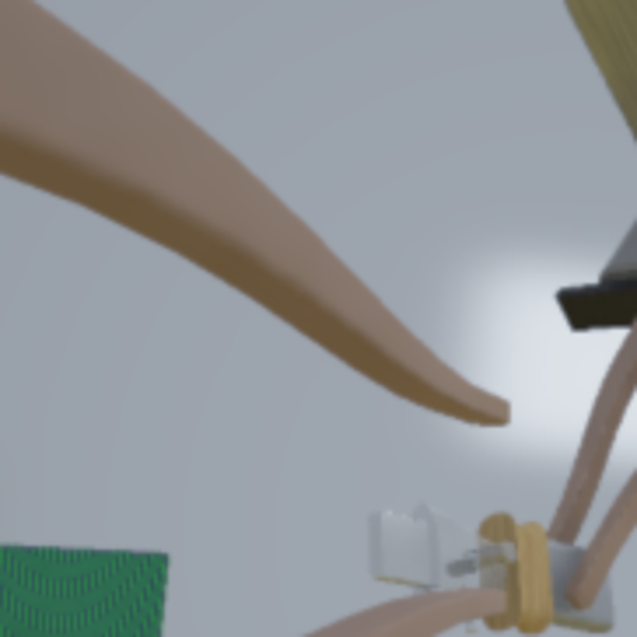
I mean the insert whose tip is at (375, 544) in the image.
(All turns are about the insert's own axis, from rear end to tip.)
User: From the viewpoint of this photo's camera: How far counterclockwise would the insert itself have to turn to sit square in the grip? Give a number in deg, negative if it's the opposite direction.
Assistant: -15

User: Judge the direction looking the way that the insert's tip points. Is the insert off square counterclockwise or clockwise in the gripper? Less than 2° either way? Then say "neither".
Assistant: Clockwise

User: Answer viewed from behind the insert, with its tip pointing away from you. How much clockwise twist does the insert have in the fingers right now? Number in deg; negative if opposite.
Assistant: 15
